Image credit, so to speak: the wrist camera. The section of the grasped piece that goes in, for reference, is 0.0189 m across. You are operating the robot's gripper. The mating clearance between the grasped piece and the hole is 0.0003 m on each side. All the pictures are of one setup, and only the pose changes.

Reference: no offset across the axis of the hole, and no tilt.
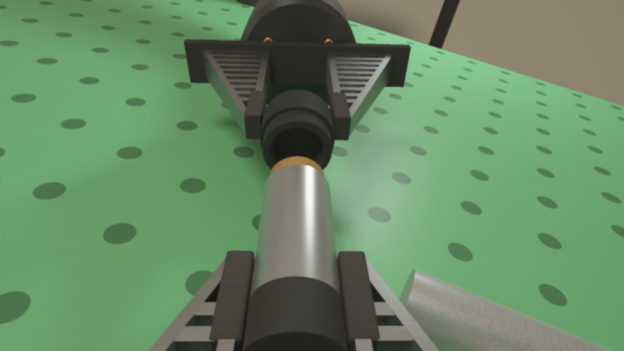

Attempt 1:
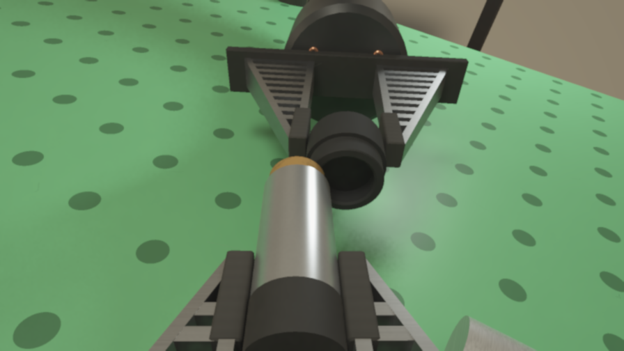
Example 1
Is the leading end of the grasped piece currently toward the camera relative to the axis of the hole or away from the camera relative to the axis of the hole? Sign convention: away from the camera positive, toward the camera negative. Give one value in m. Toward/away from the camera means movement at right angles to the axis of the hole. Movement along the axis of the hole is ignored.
-0.0011
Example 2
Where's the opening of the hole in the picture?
x=345, y=181
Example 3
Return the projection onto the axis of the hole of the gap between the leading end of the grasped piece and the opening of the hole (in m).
0.0015 m

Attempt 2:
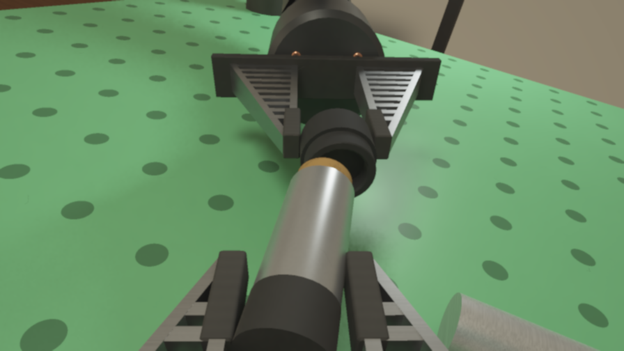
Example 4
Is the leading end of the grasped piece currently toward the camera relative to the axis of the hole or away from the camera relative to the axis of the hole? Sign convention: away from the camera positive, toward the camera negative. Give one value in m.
-0.0046
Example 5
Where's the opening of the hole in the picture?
x=340, y=173
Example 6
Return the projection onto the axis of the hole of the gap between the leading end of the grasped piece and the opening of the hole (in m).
0.0092 m

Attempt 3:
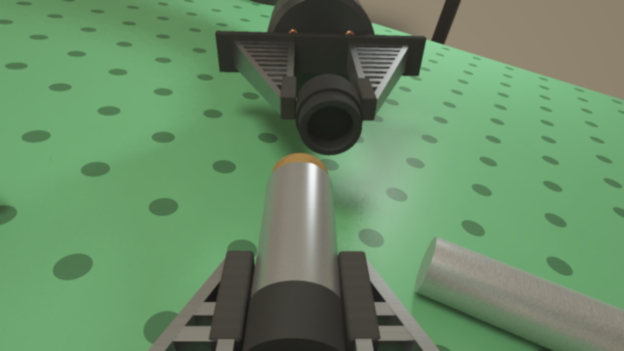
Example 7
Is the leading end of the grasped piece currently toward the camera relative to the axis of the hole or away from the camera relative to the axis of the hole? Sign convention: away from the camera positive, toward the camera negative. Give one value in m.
-0.0028
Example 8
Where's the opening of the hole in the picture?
x=330, y=129
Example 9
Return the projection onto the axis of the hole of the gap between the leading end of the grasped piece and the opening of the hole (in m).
0.0352 m

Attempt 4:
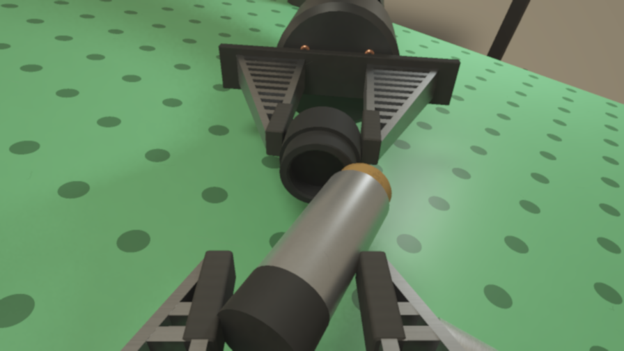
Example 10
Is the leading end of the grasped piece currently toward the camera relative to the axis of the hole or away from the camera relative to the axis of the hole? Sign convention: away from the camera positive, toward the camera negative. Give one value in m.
0.0002
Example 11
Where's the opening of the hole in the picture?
x=317, y=176
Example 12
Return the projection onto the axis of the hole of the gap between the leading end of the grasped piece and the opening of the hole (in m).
0.0033 m

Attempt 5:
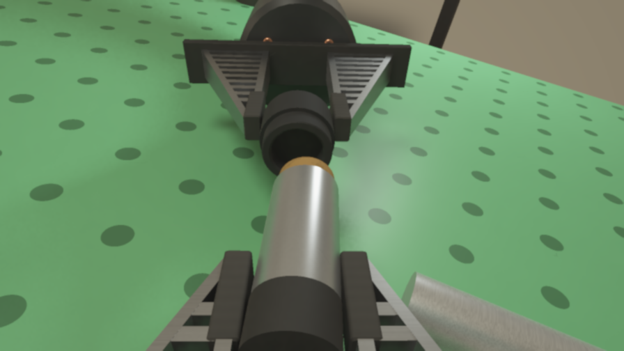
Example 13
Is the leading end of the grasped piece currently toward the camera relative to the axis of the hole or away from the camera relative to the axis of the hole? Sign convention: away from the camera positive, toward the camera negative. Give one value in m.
0.0007
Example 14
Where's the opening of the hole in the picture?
x=297, y=153
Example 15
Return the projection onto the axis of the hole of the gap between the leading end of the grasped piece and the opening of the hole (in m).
0.0151 m

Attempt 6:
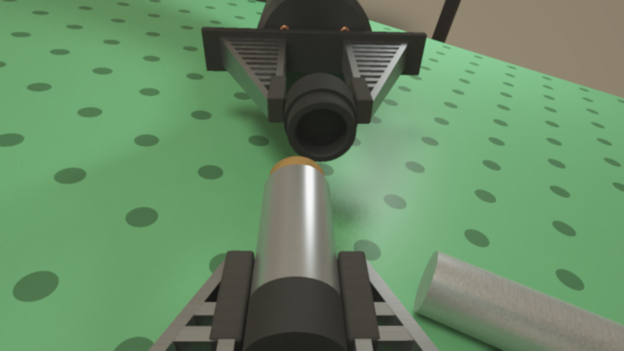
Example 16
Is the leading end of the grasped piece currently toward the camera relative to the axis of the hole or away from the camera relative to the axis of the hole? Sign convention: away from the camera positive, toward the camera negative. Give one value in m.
0.0046
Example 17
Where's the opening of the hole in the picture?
x=321, y=133
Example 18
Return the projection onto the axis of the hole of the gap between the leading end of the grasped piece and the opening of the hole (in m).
0.0218 m

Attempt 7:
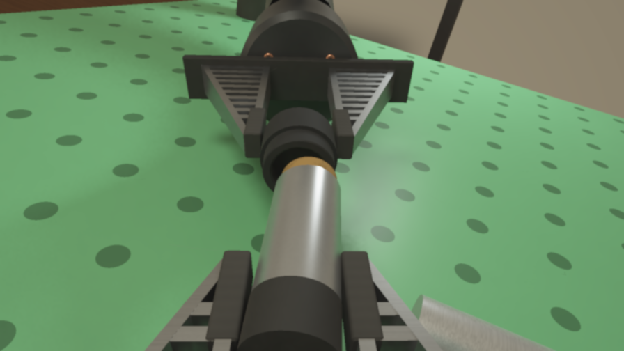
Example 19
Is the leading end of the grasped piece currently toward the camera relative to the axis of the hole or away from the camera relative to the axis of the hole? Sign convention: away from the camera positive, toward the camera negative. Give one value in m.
-0.0023
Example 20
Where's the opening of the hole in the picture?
x=298, y=172
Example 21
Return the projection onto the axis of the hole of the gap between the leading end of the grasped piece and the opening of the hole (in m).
0.0077 m
